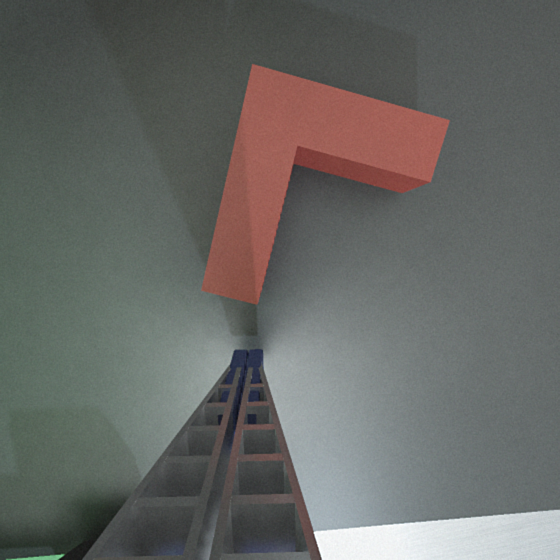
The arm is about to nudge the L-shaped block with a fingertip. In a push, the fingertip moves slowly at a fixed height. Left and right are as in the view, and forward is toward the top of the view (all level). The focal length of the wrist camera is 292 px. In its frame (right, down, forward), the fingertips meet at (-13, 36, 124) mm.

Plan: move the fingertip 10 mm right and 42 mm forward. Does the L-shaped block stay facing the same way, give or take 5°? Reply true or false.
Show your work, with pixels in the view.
The push goes from (249, 364) to (273, 264).
In the view, it goes mostly up.
The center of mass is at (297, 176).
The push's line passes through the center of mass.
Pushing up, through the center of mass, slides it with almost no turn.
Answer: true
